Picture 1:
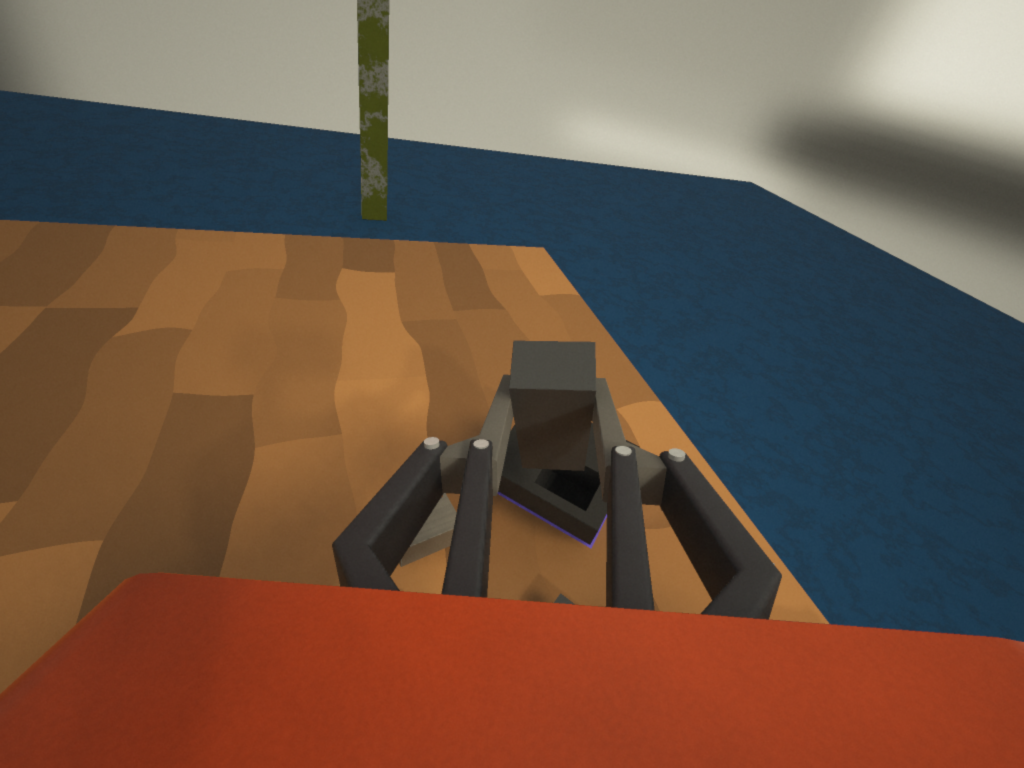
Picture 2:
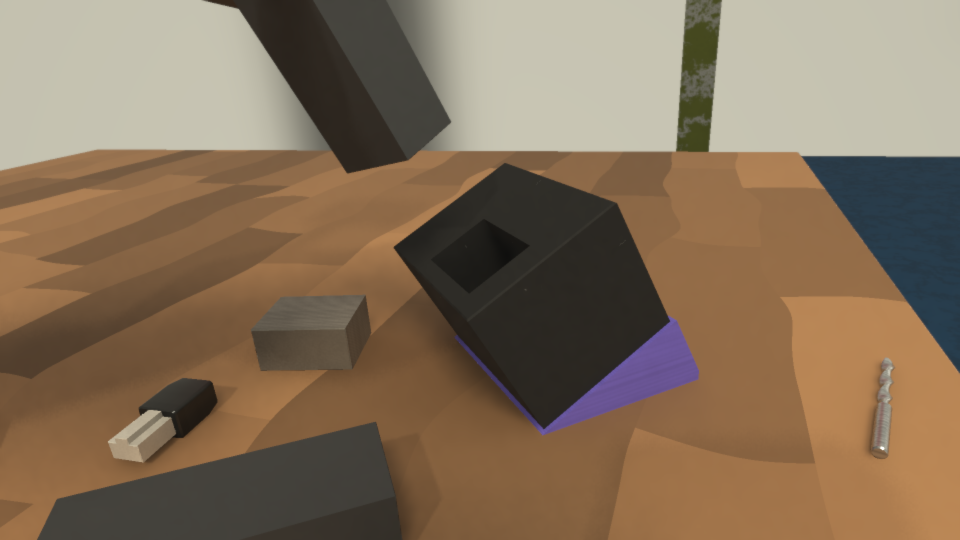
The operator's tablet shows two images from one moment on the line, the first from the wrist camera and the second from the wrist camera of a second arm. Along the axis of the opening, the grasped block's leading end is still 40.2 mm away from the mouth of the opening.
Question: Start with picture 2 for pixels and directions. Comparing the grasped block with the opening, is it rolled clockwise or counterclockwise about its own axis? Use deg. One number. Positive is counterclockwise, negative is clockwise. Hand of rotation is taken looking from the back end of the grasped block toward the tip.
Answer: +27
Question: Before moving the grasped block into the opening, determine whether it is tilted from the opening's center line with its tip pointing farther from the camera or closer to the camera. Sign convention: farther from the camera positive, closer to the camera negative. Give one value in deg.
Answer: -3
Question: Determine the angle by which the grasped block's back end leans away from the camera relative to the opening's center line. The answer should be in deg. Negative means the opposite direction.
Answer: +3
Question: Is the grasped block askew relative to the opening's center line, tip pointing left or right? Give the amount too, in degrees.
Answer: 2° left
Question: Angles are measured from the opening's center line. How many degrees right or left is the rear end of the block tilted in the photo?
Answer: 2° right.
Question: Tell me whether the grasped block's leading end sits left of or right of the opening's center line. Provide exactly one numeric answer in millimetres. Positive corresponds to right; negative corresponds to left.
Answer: -3
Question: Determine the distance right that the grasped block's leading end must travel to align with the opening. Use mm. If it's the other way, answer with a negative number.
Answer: +3
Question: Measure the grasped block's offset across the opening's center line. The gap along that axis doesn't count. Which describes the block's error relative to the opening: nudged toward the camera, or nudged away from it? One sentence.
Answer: It's nudged away from the camera.
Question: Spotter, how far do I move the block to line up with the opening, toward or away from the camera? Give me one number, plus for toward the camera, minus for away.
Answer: +10 mm
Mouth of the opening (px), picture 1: (569, 479)
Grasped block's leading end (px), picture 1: (553, 449)
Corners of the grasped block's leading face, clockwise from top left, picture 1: (524, 429), (584, 432), (584, 470), (522, 468)
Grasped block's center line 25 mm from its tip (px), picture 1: (553, 428)
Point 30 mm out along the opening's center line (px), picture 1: (571, 463)
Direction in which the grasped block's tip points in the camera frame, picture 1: [0.08, 0.51, 0.85]
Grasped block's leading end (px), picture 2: (398, 148)
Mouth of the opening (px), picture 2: (477, 253)
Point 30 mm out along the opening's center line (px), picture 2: (429, 179)
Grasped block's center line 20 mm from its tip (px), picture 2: (362, 89)
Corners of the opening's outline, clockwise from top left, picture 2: (430, 259), (483, 218), (530, 245), (469, 293)
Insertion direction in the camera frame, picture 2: [0.47, 0.73, 0.50]
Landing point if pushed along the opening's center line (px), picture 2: (461, 246)
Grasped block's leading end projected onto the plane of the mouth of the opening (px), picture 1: (552, 472)
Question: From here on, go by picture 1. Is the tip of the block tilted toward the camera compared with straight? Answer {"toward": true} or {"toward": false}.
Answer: {"toward": true}
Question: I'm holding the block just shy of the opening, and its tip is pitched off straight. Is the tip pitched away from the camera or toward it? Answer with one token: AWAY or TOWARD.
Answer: TOWARD
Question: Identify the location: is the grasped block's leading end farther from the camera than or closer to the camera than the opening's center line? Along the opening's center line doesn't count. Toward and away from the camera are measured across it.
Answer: Farther
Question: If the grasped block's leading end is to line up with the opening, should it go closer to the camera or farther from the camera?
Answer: Closer
